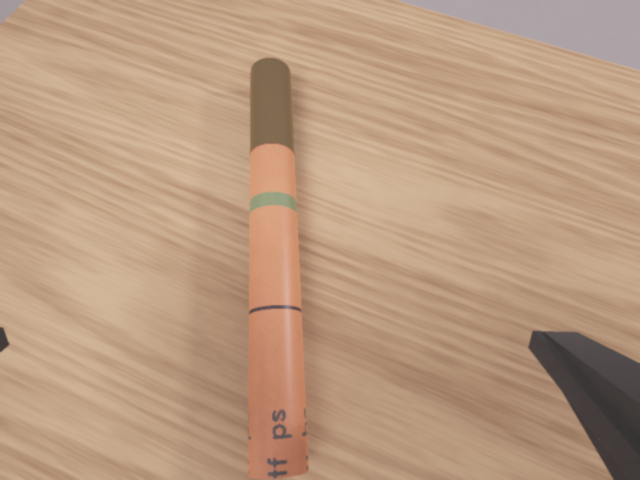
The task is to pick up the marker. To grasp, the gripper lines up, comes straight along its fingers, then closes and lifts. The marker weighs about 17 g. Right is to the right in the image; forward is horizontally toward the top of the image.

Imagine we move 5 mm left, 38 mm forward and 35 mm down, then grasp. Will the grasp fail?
No.

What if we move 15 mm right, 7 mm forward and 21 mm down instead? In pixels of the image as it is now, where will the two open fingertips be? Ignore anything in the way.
[130, 320] and [538, 323]

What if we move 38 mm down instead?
[100, 356] and [465, 358]

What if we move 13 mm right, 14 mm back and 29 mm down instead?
[120, 407] and [534, 409]
